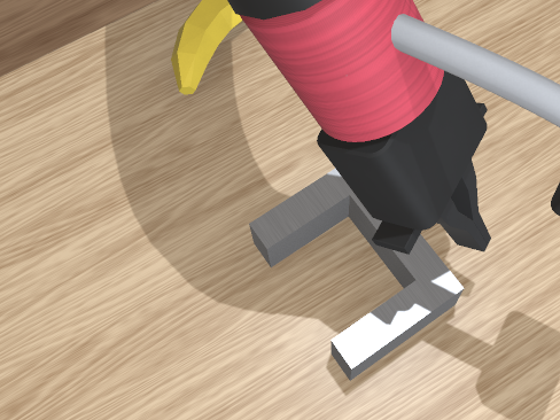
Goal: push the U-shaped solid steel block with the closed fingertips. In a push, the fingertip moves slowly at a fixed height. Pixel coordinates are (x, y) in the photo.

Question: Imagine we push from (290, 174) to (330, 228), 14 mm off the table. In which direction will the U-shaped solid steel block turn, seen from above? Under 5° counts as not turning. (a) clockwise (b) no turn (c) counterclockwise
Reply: b
